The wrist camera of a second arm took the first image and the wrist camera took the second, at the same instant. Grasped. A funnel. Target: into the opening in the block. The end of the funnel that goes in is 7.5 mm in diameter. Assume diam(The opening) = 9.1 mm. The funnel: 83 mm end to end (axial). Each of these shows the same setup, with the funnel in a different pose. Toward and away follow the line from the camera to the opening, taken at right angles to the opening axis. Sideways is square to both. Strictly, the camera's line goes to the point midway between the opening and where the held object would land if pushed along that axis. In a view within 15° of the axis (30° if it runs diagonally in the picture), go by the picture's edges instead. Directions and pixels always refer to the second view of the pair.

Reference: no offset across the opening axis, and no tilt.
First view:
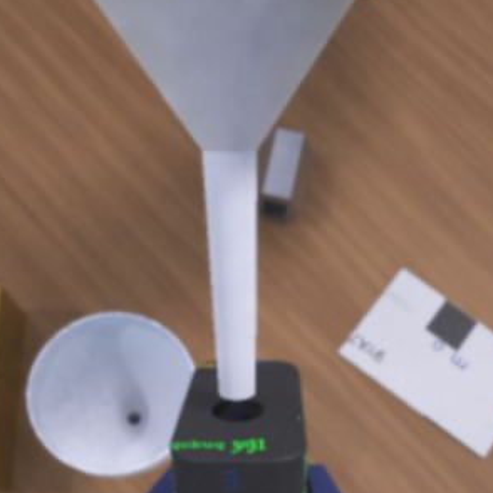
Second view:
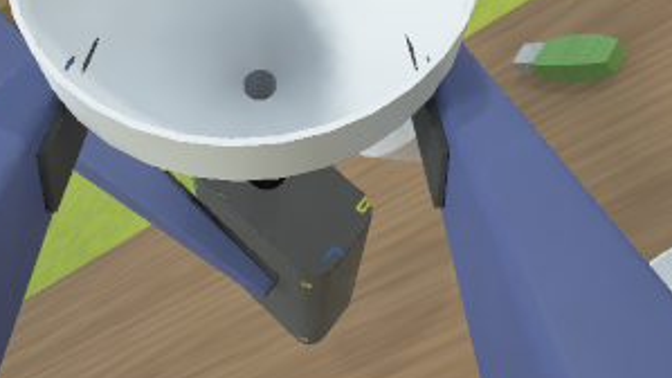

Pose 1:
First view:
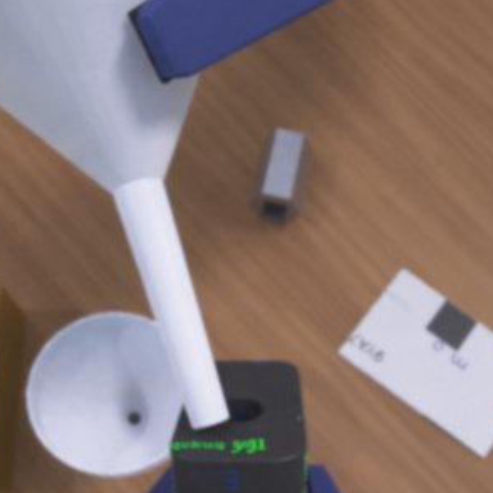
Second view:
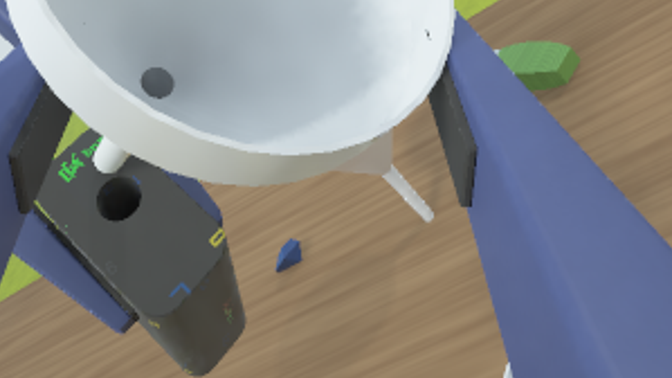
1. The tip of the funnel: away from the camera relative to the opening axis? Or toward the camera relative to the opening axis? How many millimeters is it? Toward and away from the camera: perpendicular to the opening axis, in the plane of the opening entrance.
Away, 8 mm
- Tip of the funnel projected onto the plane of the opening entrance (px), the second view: (109, 161)

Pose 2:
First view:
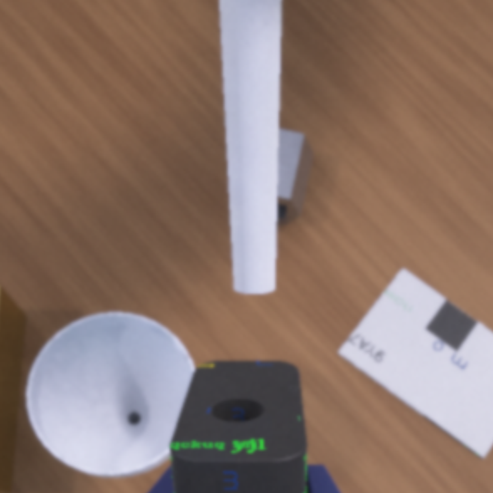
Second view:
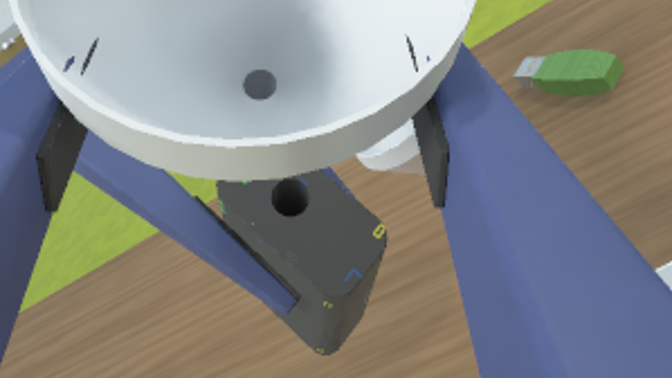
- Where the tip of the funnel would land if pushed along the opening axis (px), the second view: (269, 197)
